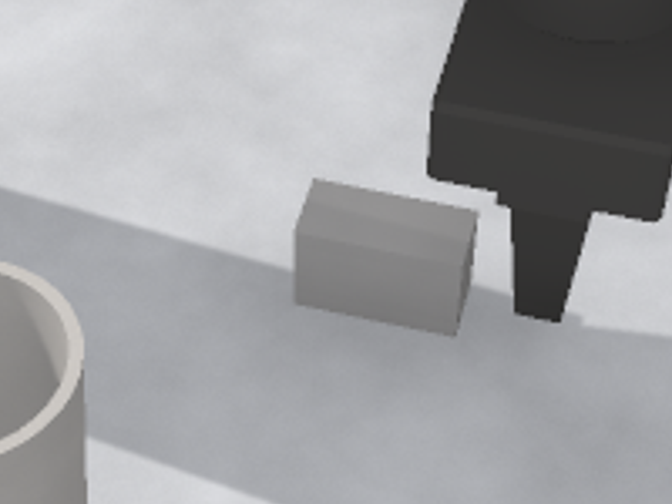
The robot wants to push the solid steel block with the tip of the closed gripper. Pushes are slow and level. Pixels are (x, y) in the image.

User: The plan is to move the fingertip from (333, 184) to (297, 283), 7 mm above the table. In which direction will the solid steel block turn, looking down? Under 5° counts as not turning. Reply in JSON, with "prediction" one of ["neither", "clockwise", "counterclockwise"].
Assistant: {"prediction": "counterclockwise"}
